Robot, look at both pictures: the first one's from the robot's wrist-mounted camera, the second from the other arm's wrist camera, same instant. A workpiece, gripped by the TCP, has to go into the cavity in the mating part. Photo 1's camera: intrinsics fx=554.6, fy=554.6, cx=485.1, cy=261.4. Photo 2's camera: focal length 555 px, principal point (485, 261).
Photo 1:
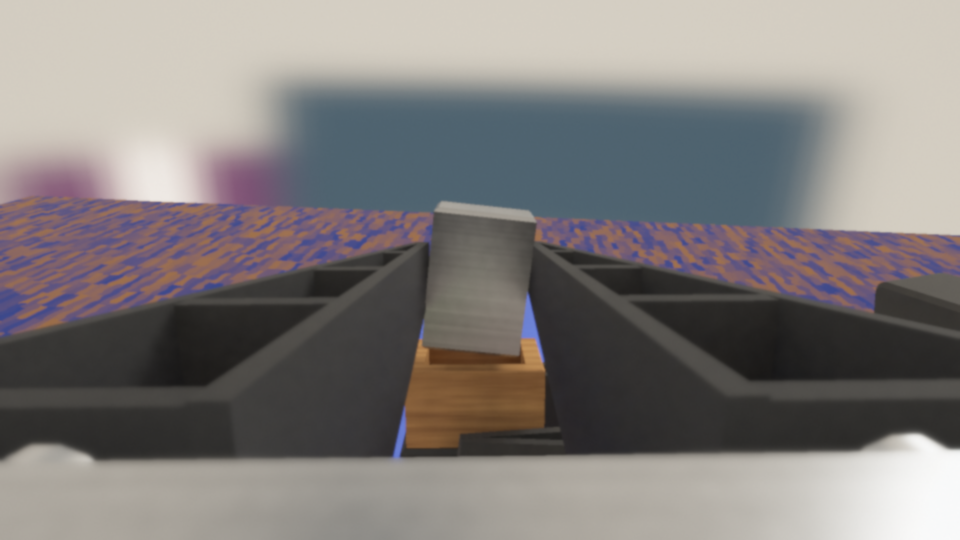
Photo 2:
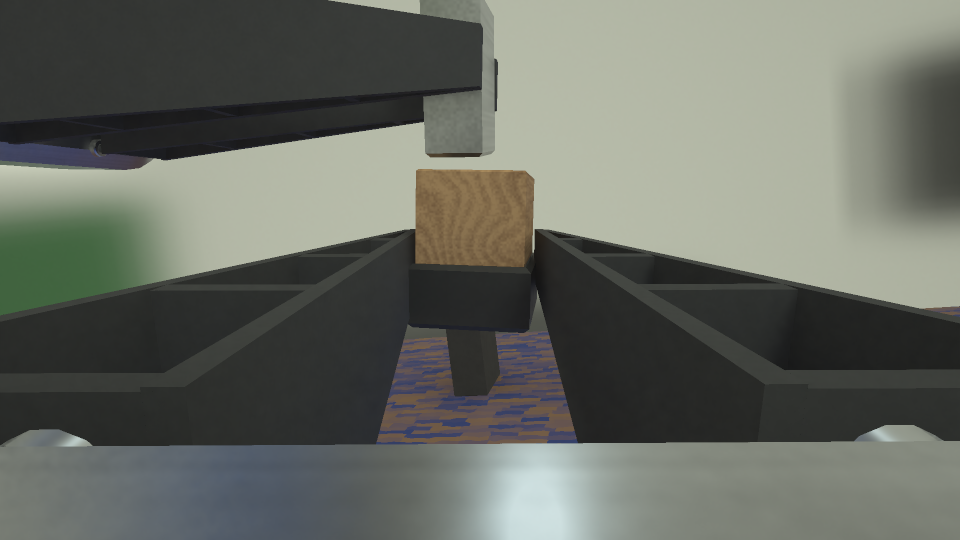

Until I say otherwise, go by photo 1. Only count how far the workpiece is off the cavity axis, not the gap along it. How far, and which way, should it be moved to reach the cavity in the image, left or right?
1 mm right
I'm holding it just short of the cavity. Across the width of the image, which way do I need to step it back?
To the right.
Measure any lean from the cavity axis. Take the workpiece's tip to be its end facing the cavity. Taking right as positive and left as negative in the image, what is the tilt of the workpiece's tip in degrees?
-7°
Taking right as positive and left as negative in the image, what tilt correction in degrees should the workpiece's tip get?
7°
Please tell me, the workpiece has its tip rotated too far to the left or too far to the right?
Too far to the left.
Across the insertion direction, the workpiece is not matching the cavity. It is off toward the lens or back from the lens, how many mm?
Toward the lens, 5 mm.
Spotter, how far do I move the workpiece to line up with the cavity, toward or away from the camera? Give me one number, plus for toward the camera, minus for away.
-5 mm
